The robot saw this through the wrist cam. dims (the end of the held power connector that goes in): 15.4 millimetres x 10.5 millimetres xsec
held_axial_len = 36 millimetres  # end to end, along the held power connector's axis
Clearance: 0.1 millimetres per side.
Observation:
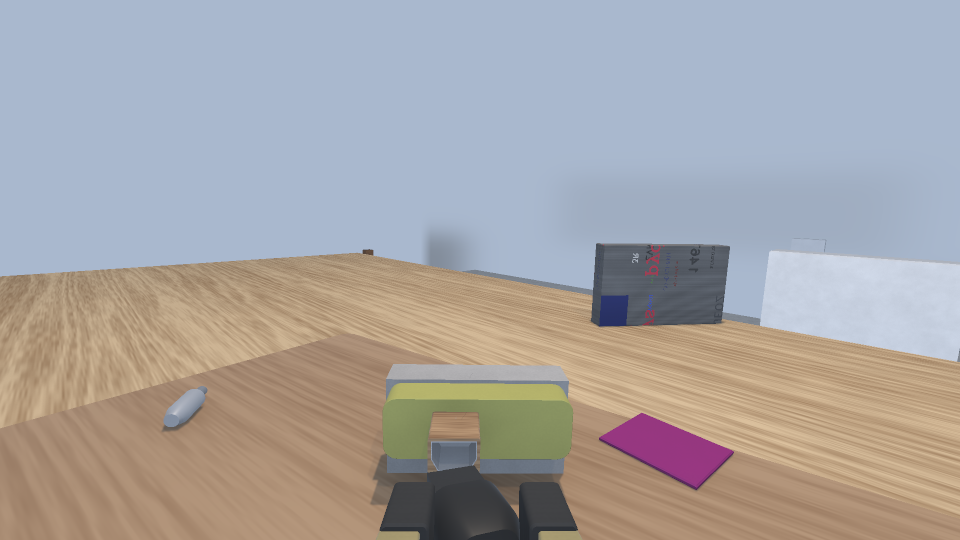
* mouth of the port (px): [453, 456]
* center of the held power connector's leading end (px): [450, 485]
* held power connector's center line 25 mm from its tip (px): [475, 531]
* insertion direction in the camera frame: [-0.03, -0.15, 0.99]
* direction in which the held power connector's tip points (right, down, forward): [-0.32, 0.03, 0.95]
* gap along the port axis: 16.7 mm
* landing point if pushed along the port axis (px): [452, 454]
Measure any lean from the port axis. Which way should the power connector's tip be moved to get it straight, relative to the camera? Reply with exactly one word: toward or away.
toward
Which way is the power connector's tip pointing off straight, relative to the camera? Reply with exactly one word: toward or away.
away
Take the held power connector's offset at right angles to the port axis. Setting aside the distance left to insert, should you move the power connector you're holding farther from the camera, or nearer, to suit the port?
Farther
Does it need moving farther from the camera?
Yes.
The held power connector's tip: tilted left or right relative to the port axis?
left
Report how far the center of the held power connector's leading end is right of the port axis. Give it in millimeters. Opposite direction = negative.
-0.4
